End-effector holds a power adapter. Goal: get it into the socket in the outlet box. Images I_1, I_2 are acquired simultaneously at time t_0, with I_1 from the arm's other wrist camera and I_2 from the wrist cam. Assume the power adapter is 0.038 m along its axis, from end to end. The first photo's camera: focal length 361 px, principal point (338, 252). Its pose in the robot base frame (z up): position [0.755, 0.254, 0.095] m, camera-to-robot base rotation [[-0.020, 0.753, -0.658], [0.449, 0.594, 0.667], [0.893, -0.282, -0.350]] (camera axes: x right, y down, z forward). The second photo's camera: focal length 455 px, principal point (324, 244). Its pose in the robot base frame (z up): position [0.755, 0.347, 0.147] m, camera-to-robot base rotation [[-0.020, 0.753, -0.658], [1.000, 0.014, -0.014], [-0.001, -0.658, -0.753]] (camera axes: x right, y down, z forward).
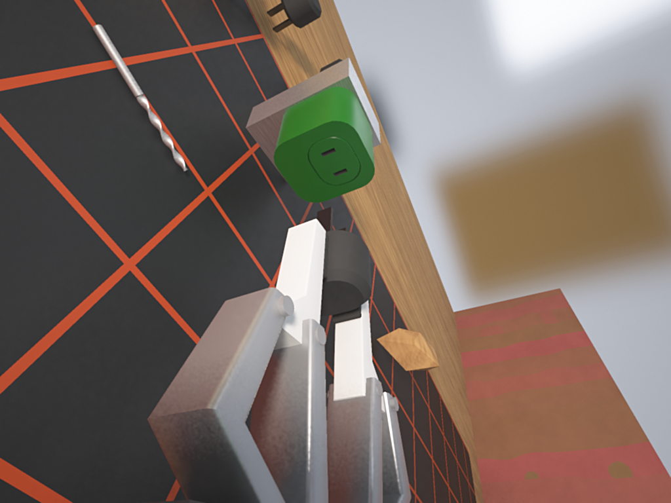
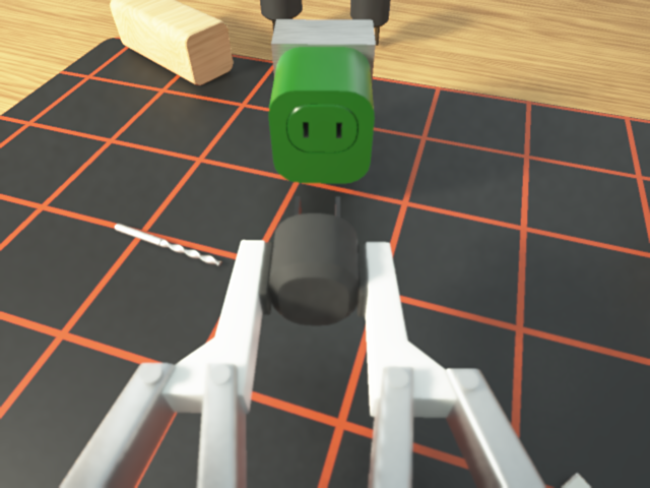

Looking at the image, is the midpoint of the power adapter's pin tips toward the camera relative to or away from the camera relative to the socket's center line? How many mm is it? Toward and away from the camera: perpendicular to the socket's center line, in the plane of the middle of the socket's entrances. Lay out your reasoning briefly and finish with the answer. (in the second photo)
The second photo: tip at (318, 203), socket at (322, 130)
The first photo: tip at (332, 220), socket at (334, 162)
Let g be the gap along the axis, d the offset away from the second photo's camera, and s the offset to the right in the second photo
s ≈ -0.5 mm
In the second photo it looks 22.8 mm out along the axis: 0.57 g + 0.82 d = 22.8
In the first photo it looks 0.3 mm across the axis (right is positive): -0.89 d + 0.46 s = 0.3
Solving: g = 40.9 mm, d = -0.6 mm
So: toward, 0.6 mm
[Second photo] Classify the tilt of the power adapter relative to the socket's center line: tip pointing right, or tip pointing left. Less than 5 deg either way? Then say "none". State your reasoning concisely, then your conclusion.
Tip at (318, 203)
30 mm back along its center line: (314, 277)
If it were straight, that would be at (314, 277)
The difference has a component of 0.0 px right
At about 3.58 px/mm, that's 0.0 / 3.58 = 0.0 mm
Its back end leans asin(0.0 / 30) = 0° that way
So: none
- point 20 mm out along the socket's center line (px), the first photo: (333, 189)
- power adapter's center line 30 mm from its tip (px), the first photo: (330, 279)
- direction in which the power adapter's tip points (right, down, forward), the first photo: [0.02, -0.75, 0.66]
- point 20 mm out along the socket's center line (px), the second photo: (321, 163)
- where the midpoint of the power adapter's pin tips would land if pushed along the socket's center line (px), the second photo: (321, 128)
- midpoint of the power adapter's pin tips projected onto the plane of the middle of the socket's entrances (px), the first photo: (335, 161)
